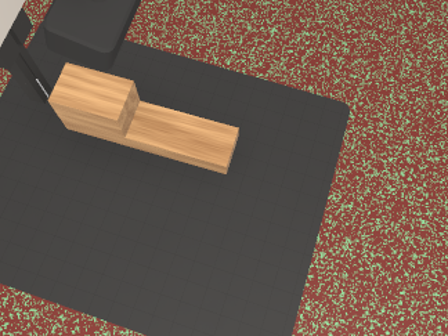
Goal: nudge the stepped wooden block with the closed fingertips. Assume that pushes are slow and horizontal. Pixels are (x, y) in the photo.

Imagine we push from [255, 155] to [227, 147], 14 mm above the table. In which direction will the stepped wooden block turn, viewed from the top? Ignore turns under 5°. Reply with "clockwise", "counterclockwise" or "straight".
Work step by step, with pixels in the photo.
In the photo, it goes mostly left.
The center of mass is at [128, 117].
The push's line passes through the center of mass.
Pushing left, through the center of mass, slides it with almost no turn.
Answer: straight
